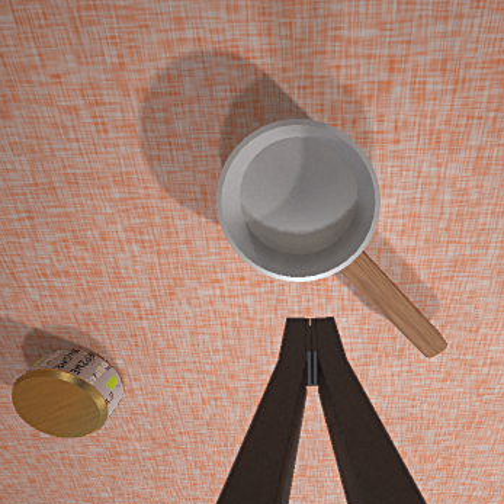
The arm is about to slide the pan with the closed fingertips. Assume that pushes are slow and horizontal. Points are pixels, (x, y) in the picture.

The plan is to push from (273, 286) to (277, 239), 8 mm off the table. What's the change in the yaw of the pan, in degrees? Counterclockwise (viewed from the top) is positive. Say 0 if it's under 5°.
-10
